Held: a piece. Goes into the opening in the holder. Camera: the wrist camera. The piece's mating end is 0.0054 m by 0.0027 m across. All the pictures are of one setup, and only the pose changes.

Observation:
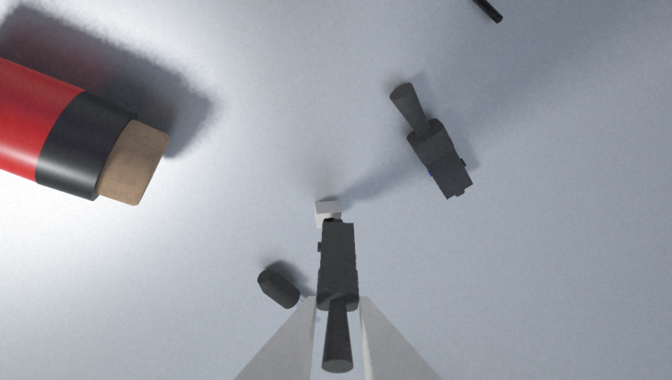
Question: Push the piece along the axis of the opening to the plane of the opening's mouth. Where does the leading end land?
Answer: [336, 218]

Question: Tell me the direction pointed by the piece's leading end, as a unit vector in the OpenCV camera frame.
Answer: [0.00, -0.60, 0.80]

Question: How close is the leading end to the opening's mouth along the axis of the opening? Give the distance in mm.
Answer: 2 mm

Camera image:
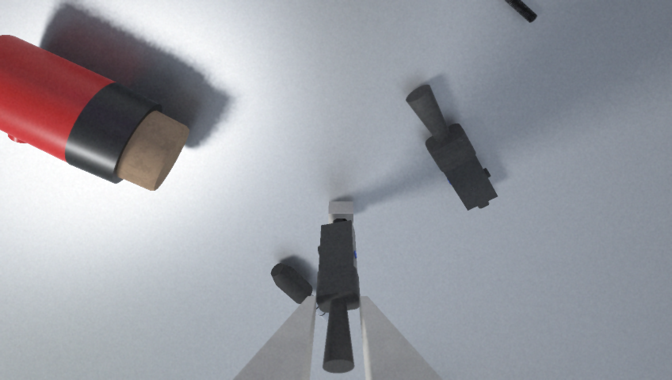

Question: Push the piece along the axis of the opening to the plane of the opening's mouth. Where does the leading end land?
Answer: [338, 220]

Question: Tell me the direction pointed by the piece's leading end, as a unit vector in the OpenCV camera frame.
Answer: [0.00, -0.60, 0.80]

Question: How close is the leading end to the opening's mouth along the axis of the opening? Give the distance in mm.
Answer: 0 mm

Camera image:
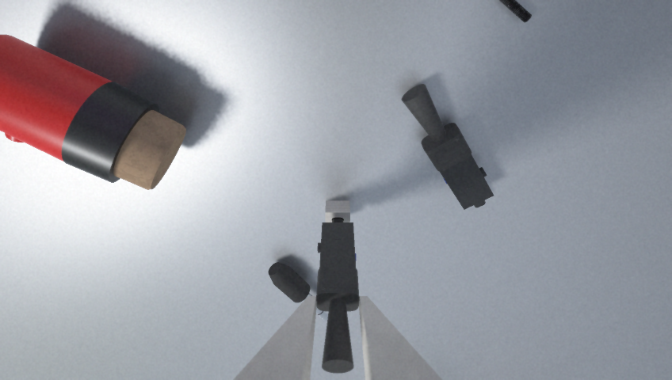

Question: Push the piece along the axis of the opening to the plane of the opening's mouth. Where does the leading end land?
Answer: [337, 219]

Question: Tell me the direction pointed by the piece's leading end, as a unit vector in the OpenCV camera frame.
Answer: [0.00, -0.60, 0.80]

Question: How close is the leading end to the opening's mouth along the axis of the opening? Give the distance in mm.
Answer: 1 mm

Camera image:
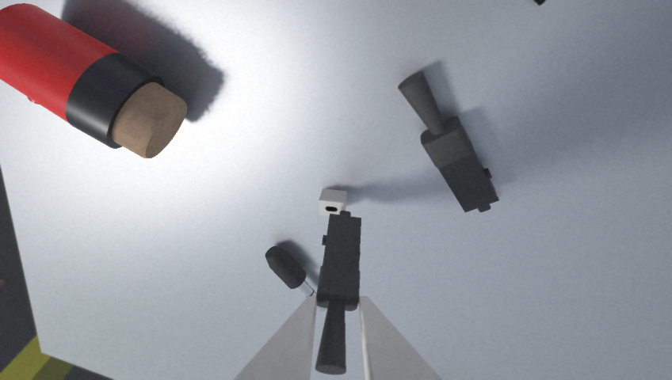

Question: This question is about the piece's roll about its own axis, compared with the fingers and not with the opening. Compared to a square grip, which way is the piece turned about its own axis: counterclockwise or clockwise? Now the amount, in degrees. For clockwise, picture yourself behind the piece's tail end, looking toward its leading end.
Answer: 6° clockwise

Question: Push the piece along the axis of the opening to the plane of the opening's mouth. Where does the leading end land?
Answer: [345, 211]

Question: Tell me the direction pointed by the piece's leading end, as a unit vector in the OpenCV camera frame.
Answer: [0.09, -0.69, 0.72]

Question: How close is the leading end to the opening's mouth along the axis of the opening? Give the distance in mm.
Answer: 1 mm

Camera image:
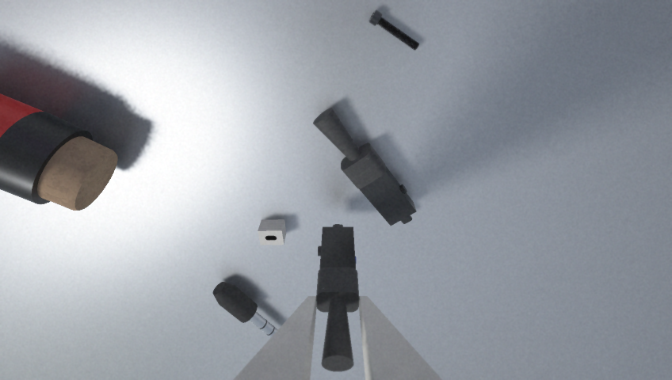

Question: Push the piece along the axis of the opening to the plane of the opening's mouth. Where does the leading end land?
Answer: [337, 226]

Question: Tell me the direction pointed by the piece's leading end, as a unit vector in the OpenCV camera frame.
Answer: [0.00, -0.53, 0.85]

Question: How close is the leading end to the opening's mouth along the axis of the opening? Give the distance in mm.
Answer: 0 mm

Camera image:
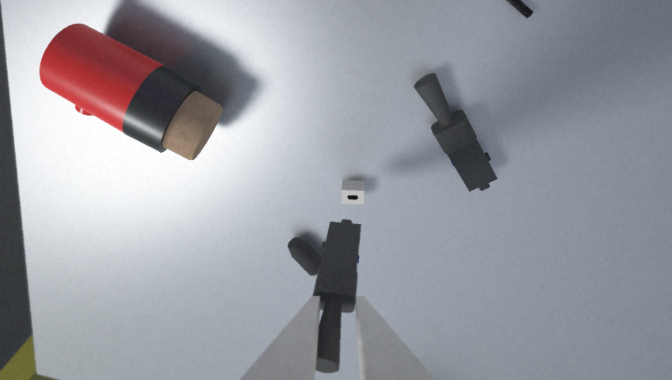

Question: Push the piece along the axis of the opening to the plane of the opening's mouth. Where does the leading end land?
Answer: [348, 195]

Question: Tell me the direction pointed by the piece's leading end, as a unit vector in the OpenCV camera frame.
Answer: [0.13, -0.59, 0.80]

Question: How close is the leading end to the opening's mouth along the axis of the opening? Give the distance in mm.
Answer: 20 mm

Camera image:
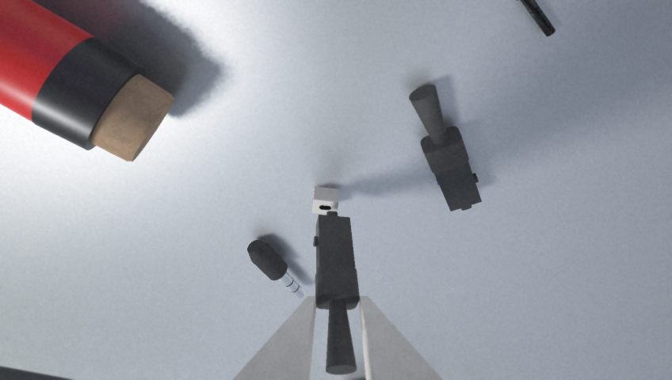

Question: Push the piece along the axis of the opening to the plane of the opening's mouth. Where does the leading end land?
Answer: [332, 208]

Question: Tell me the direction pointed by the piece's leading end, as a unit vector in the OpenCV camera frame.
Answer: [-0.06, -0.69, 0.72]

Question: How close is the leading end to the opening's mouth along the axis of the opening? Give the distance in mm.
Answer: 3 mm

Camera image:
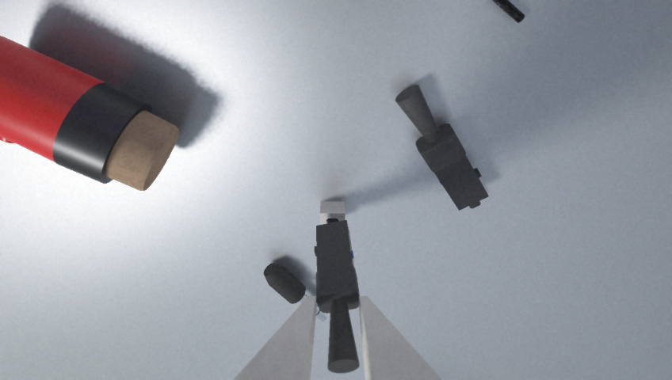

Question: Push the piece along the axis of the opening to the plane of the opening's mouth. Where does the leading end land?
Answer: [332, 220]

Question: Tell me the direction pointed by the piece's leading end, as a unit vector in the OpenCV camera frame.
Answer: [-0.06, -0.59, 0.80]

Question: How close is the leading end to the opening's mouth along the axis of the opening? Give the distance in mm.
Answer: 0 mm
